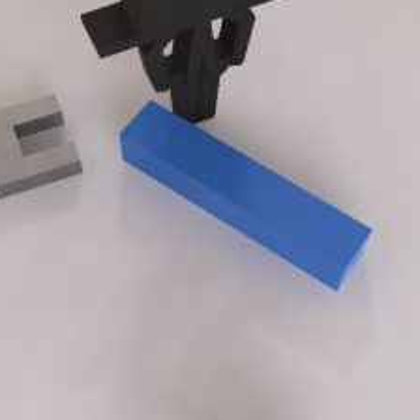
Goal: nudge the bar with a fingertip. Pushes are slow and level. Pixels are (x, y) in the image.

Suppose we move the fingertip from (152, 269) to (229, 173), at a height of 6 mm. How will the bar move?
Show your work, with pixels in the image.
In the image, it goes mostly up.
The center of mass is at (240, 192). Projected to the push's height, it's at (240, 198).
The push's line passes left of the center of mass.
Pushing up, left of the center of mass, turns it clockwise.
Answer: It slides, and turns clockwise by about 30° (seen from above).
